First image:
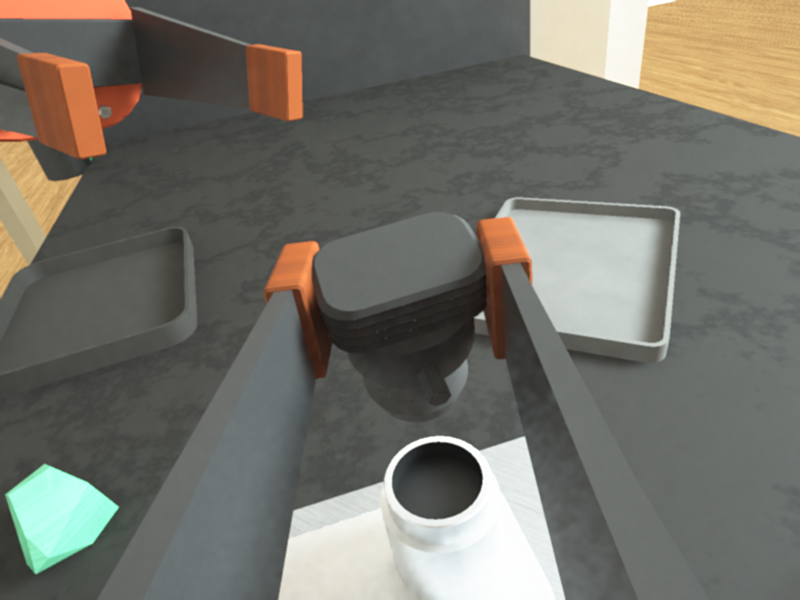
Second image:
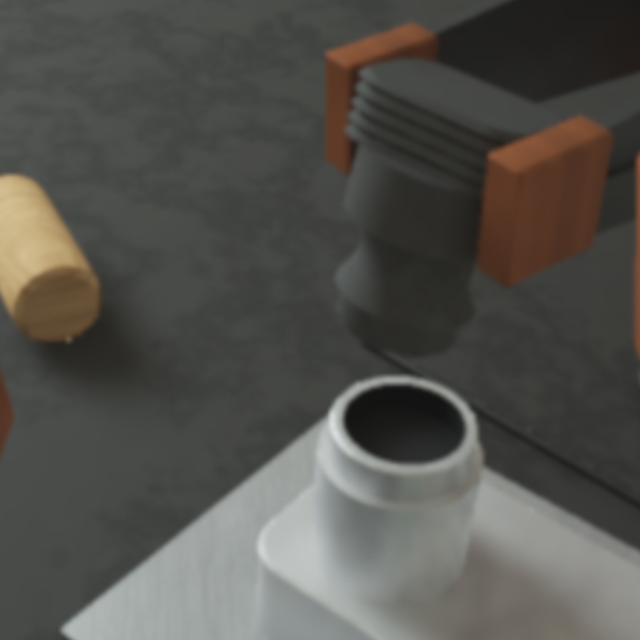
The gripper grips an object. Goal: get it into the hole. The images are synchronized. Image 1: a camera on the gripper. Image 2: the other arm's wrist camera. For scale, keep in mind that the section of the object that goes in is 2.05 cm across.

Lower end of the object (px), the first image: (417, 384)
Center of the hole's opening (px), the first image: (436, 477)
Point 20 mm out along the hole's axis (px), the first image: (428, 423)
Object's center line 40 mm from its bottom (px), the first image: (396, 261)
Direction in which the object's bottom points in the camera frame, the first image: [0.12, 0.67, 0.74]
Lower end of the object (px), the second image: (395, 325)
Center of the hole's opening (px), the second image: (404, 422)
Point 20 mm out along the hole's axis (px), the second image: (415, 336)
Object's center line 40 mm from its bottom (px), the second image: (463, 99)
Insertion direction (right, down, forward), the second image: [-0.05, 0.79, 0.62]
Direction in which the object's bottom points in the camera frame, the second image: [-0.22, 0.85, 0.49]
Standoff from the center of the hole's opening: 2.60 cm
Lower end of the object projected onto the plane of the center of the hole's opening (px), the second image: (381, 440)
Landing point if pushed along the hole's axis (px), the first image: (428, 456)
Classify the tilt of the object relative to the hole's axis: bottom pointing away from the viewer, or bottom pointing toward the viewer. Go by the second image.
Toward
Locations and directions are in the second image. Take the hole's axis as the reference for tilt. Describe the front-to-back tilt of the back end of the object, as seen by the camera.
Leaning away from the camera
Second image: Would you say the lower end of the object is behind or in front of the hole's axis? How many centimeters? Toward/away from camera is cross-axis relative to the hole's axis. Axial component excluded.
In front, 0.58 cm
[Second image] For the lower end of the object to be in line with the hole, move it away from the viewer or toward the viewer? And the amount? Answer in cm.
Away, 0.58 cm
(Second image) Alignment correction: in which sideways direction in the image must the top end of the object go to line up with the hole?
Left
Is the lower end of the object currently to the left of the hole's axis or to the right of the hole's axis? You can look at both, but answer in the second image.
Left
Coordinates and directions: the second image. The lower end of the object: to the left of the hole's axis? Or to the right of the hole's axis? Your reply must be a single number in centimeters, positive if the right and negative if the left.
-0.36
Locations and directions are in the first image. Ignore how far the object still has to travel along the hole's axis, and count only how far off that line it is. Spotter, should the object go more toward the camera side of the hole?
Yes
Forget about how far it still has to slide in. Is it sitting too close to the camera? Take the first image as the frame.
No
